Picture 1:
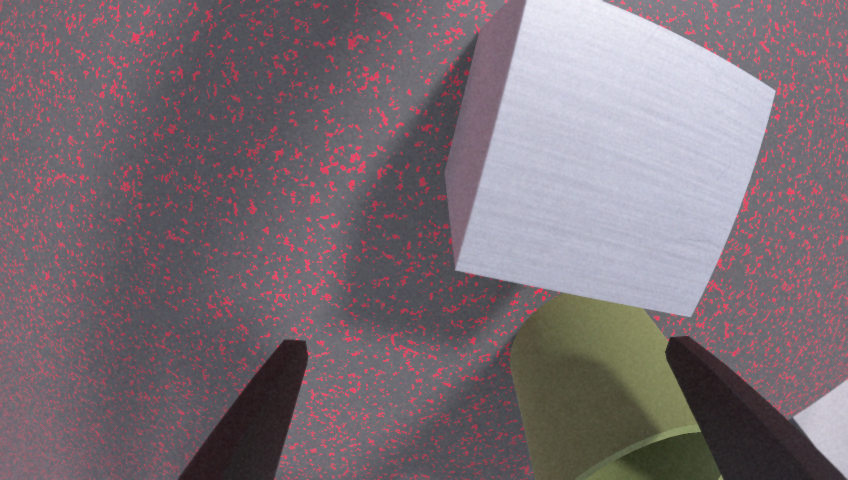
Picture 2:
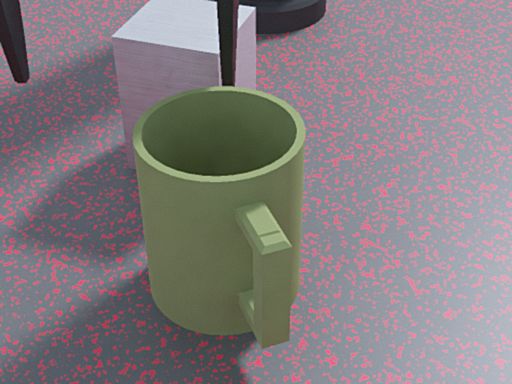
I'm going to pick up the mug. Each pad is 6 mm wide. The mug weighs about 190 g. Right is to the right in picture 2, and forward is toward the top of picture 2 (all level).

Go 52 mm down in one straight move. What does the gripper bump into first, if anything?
Nothing
